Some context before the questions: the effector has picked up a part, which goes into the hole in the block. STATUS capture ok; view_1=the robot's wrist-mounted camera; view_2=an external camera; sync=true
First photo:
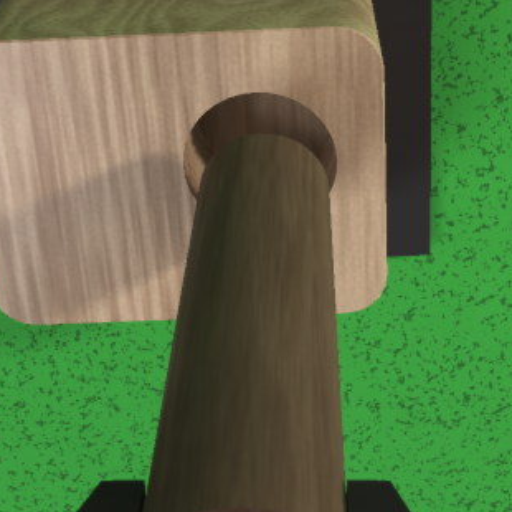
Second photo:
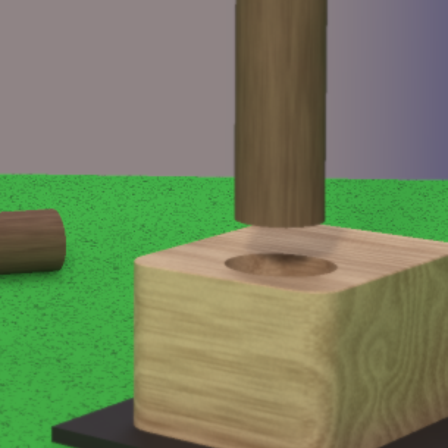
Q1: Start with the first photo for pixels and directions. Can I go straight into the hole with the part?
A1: Yes. It's lined up and straight, so push it straight in.
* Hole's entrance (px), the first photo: [260, 164]
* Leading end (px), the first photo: [264, 192]
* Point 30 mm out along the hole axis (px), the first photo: [254, 246]
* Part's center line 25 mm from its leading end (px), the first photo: [260, 267]
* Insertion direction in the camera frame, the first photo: [0.00, -0.43, 0.90]
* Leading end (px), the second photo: [279, 219]
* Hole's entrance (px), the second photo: [280, 264]
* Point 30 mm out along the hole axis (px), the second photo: [281, 147]
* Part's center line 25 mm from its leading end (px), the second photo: [280, 120]
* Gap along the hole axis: 12 mm
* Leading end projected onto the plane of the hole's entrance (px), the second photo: [278, 265]
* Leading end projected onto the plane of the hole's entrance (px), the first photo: [266, 163]
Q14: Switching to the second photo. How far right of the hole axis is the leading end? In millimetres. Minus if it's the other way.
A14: 0
